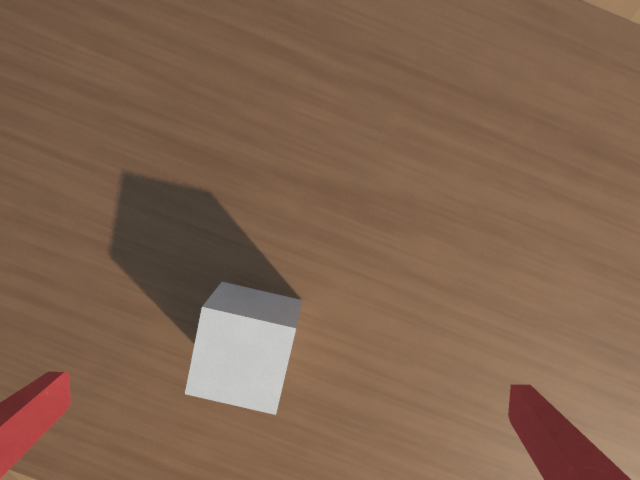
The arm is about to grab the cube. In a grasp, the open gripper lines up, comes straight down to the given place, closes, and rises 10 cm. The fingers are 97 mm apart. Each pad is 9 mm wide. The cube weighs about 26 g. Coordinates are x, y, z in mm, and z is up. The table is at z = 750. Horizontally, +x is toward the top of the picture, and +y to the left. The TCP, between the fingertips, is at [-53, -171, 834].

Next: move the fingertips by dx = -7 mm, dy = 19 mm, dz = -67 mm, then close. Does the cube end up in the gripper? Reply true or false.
true
